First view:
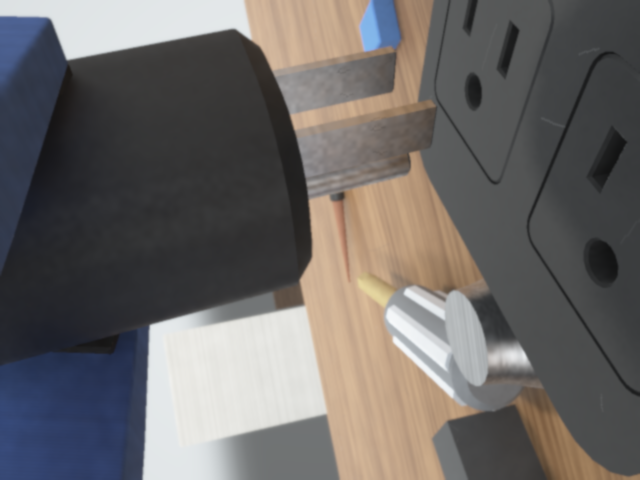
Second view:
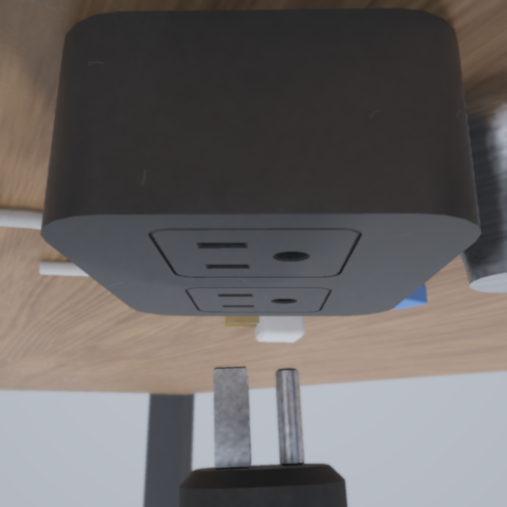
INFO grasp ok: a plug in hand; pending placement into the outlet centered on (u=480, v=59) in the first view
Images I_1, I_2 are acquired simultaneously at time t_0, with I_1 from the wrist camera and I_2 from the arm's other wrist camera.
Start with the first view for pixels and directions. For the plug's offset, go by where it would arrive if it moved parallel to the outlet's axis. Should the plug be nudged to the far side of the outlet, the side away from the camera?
Yes
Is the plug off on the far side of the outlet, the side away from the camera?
No
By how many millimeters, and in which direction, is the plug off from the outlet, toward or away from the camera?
11.1 mm toward the camera
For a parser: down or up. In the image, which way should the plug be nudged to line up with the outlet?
up
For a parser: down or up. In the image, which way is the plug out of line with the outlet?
down
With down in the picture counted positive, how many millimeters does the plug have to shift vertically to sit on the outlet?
-8.0 mm
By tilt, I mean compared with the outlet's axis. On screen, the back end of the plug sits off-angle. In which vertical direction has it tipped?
Down
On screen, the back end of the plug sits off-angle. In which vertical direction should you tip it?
Up
